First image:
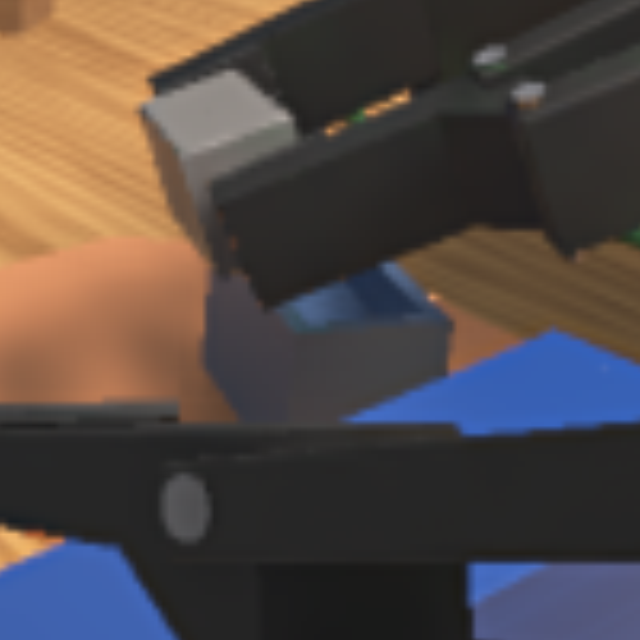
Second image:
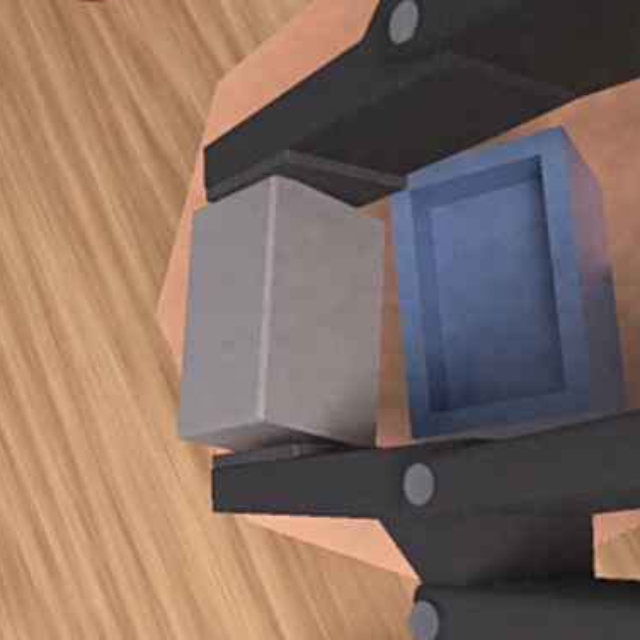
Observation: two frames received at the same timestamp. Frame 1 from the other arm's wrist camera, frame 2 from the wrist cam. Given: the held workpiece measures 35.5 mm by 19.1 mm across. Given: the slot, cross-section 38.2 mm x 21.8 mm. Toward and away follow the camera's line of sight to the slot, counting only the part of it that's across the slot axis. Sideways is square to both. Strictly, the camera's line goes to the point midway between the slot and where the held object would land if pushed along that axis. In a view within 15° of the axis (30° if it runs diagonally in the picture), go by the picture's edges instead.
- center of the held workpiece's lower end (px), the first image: (245, 230)
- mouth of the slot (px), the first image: (326, 273)
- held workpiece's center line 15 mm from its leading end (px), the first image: (222, 153)
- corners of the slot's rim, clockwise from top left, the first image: (235, 237), (341, 228), (425, 313), (308, 323)
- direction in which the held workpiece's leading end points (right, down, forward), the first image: [0.35, 0.87, 0.35]
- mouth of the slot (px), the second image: (484, 286)
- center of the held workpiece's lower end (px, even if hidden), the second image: (337, 347)
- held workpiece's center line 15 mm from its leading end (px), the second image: (267, 323)
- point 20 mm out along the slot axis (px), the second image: (441, 252)
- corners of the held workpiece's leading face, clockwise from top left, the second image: (303, 258), (384, 229), (375, 446), (293, 459)
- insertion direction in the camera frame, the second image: [0.51, 0.07, 0.85]
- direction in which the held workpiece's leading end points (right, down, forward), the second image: [0.76, 0.15, 0.63]
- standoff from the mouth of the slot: 14.1 mm
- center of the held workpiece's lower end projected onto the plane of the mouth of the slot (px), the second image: (373, 363)
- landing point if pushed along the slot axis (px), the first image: (239, 302)
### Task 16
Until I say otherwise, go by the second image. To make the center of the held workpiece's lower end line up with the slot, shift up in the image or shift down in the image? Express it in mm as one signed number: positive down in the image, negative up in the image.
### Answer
-19.6
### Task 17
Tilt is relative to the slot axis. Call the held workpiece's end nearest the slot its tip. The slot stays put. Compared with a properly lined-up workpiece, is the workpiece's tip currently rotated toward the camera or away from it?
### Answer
The tip is rotated 18.9° toward the camera.
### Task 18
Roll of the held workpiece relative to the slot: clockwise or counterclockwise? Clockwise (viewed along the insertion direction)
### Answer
clockwise
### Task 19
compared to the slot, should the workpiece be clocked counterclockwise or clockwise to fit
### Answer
counterclockwise
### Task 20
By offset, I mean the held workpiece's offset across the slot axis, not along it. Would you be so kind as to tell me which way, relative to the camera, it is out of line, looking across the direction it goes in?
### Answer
Away from the camera
